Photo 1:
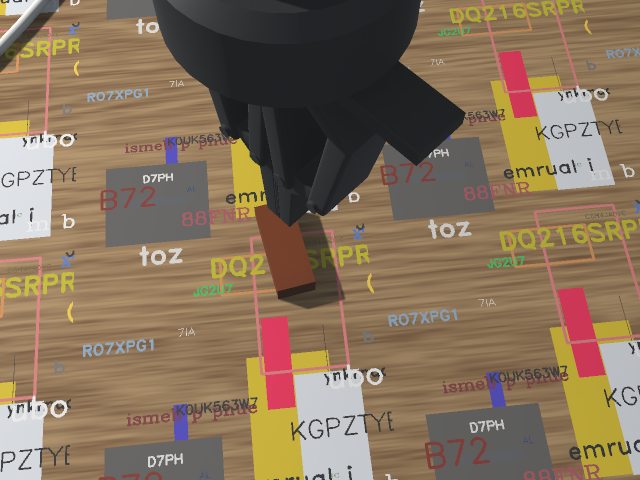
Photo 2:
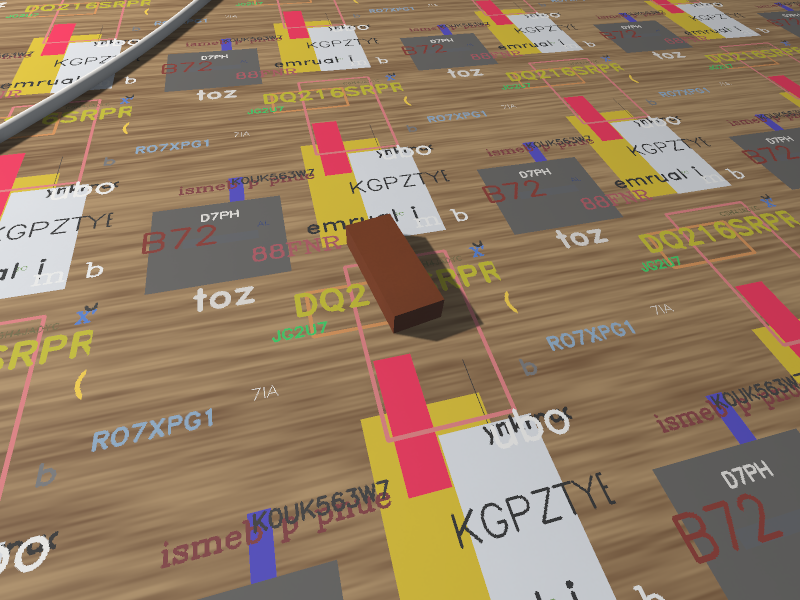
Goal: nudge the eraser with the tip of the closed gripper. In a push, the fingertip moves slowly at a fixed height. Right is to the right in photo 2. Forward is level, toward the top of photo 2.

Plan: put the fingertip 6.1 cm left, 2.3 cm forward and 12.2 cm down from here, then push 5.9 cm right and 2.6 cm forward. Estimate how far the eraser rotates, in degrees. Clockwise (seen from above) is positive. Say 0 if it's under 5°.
60
